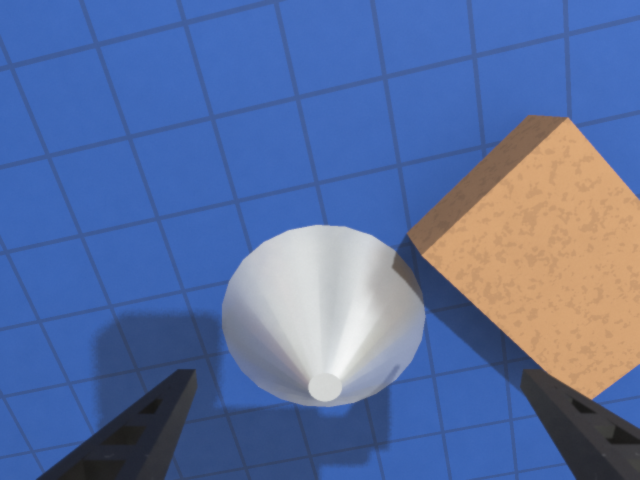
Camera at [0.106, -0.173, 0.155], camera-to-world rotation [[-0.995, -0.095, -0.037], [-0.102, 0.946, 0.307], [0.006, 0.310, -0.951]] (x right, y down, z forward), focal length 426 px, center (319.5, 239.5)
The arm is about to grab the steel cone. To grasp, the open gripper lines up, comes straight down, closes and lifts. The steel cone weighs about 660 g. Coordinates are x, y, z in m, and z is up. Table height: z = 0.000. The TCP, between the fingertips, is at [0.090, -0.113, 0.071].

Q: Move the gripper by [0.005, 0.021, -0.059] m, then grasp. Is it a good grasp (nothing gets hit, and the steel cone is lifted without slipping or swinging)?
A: No.

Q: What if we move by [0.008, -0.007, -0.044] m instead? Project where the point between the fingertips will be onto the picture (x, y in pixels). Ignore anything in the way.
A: [326, 274]

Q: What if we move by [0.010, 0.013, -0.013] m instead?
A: [312, 386]

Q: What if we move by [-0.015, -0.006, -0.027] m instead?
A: [403, 307]
